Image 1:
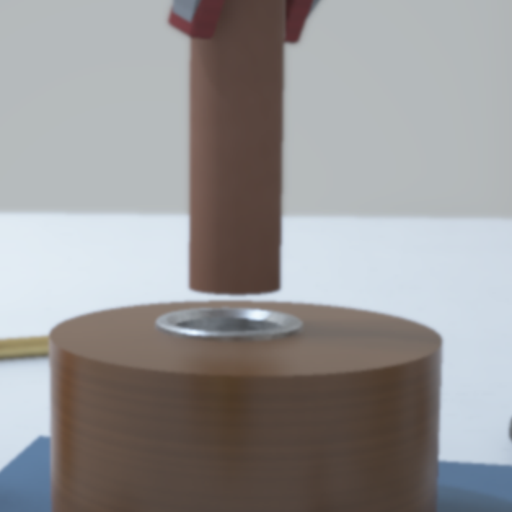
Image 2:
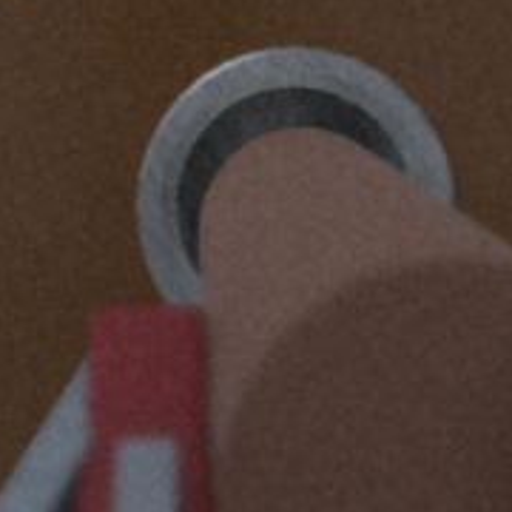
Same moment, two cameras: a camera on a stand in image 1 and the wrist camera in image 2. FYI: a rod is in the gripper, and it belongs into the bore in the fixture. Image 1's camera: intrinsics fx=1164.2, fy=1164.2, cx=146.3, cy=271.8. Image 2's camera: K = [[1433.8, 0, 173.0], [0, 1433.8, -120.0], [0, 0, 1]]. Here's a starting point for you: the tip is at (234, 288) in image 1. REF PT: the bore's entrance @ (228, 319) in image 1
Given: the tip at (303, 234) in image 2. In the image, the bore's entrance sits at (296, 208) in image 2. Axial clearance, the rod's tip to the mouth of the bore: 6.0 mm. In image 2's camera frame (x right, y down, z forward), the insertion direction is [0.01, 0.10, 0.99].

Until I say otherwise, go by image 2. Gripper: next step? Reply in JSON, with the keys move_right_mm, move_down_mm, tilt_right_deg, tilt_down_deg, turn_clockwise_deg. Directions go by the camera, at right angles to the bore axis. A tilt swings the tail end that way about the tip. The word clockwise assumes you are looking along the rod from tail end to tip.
{"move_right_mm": -0.1, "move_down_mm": -1.3, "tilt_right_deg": 0, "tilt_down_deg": 0, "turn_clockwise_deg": 0}
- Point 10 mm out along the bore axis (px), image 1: (229, 266)
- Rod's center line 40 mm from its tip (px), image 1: (236, 66)
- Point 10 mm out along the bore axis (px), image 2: (306, 224)
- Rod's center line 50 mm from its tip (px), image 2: (394, 393)
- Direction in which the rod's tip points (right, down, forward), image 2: [0.01, 0.10, 0.99]
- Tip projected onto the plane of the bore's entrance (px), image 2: (297, 223)
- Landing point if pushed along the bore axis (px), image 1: (234, 320)
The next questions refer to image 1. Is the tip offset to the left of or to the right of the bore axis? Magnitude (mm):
Right, 1.0 mm
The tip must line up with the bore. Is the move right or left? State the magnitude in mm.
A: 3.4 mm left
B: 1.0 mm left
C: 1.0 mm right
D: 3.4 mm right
B
